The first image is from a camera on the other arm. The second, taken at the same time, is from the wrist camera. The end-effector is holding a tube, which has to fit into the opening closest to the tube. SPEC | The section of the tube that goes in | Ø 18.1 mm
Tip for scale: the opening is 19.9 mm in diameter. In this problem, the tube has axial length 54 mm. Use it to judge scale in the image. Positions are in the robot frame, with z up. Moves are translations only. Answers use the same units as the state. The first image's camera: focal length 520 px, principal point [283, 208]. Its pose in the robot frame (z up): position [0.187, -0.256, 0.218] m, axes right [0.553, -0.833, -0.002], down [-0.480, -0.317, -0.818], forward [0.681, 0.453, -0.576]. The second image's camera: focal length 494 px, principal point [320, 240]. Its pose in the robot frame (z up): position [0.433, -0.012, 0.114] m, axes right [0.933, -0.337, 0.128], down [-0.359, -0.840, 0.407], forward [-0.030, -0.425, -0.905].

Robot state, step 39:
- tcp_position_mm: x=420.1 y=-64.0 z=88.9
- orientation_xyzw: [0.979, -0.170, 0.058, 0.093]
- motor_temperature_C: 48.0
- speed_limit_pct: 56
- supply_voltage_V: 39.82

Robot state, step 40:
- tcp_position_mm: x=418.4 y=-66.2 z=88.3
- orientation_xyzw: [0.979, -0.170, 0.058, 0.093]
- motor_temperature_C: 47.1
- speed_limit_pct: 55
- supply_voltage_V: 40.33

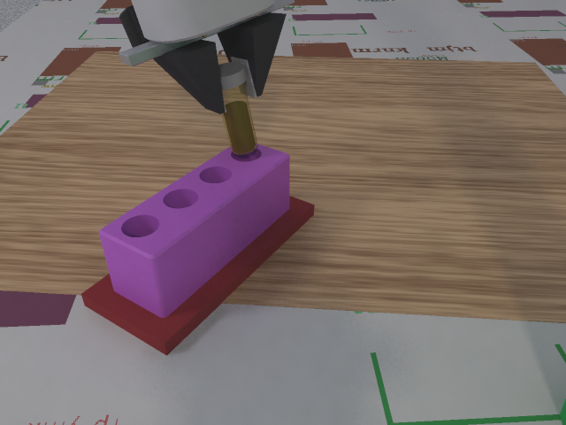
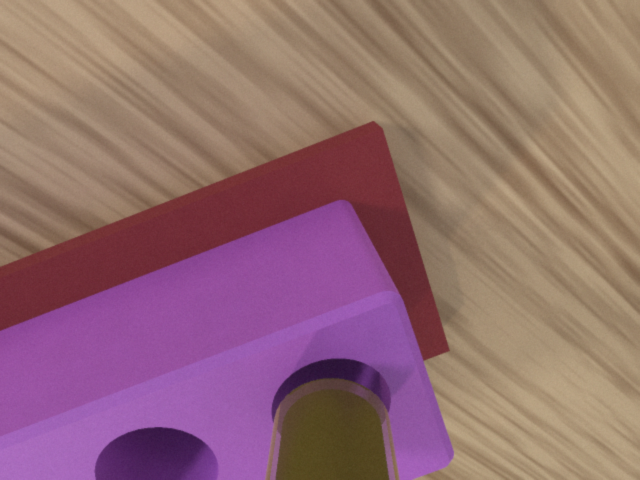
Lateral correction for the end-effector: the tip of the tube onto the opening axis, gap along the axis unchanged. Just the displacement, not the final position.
x=0.4 y=-0.9 z=0.0
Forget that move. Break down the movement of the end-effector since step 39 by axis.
x=-1.7 y=-2.2 z=-0.6
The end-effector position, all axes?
x=418.4 y=-66.2 z=88.3
